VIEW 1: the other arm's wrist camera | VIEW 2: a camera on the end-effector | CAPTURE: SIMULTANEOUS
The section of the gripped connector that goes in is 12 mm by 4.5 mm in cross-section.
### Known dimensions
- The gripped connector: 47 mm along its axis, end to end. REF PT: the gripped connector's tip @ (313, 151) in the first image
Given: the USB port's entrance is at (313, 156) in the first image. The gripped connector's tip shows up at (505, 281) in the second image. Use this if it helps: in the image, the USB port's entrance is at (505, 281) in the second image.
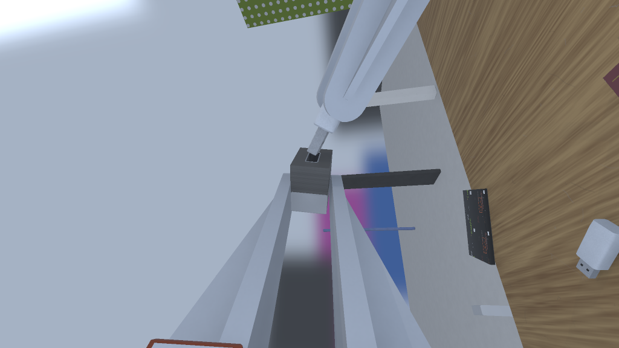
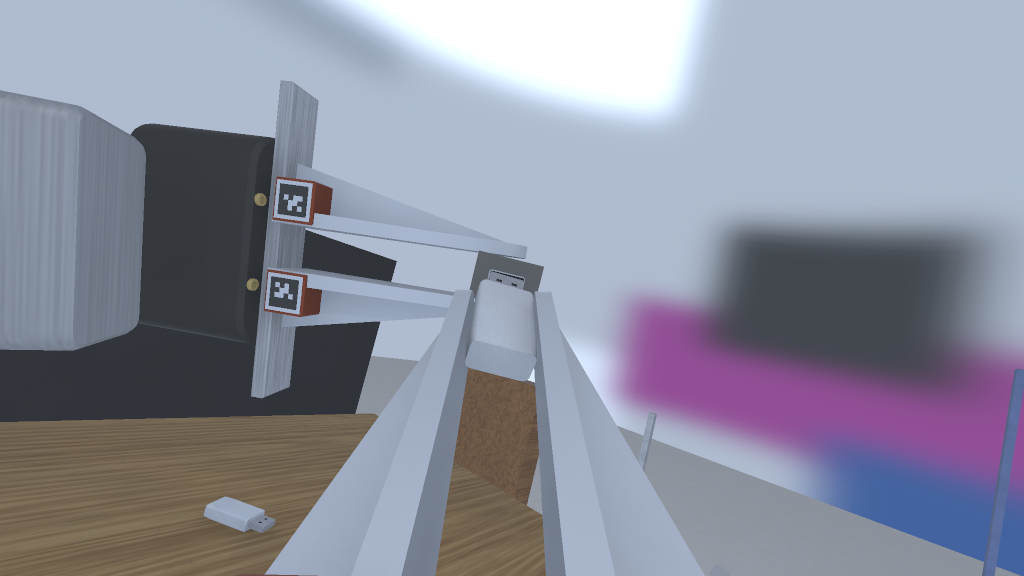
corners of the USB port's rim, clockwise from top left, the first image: (309, 152), (320, 152), (317, 162), (305, 161)
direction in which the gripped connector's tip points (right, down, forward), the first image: [-0.43, 0.85, 0.32]
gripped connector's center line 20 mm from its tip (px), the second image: (503, 309)
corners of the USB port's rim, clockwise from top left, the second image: (490, 270), (524, 278), (520, 292), (487, 283)
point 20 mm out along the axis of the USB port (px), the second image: (499, 282)
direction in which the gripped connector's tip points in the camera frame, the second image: [0.01, -0.48, 0.88]
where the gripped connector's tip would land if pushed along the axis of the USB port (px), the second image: (505, 280)
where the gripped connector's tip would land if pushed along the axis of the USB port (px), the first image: (313, 156)
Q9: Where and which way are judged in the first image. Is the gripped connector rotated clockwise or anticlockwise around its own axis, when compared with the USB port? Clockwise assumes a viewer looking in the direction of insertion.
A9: clockwise
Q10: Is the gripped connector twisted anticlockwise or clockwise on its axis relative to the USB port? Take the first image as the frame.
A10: clockwise
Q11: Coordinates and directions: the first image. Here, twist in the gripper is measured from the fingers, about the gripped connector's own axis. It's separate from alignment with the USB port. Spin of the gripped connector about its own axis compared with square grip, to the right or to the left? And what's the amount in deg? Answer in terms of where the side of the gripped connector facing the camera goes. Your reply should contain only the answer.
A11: 16.5 degrees left
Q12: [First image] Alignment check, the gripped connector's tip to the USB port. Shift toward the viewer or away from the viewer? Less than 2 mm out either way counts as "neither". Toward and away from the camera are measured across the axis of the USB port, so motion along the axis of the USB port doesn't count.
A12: neither
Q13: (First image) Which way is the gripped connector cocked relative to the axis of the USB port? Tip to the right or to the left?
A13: left
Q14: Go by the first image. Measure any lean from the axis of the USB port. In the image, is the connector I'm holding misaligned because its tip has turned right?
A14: No
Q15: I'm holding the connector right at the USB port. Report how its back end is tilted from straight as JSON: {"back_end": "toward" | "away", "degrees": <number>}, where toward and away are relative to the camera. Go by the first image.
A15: {"back_end": "away", "degrees": 7.1}
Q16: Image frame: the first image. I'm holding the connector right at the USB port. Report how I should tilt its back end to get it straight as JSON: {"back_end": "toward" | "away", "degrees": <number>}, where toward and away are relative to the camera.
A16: {"back_end": "toward", "degrees": 7.1}
